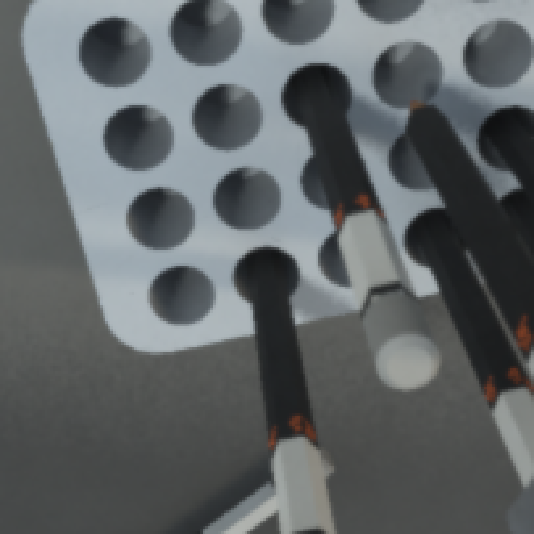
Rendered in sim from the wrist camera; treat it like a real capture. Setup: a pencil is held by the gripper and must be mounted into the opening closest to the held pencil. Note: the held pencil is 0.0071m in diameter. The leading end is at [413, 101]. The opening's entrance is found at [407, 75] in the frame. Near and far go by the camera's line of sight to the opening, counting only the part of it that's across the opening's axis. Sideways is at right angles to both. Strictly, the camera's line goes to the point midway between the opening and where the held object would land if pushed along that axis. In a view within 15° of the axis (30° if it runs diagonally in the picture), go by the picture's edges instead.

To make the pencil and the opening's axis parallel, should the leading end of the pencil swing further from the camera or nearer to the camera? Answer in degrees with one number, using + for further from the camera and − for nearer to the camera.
0.6
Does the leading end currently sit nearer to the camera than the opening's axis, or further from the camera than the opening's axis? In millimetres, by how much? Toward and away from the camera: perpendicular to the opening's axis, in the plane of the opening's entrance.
0.4 mm further
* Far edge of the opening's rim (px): [423, 104]
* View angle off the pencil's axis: 22.4°
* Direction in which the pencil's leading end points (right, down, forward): [-0.05, -0.38, 0.92]
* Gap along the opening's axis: 11.1 mm
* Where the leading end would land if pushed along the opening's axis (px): [401, 81]
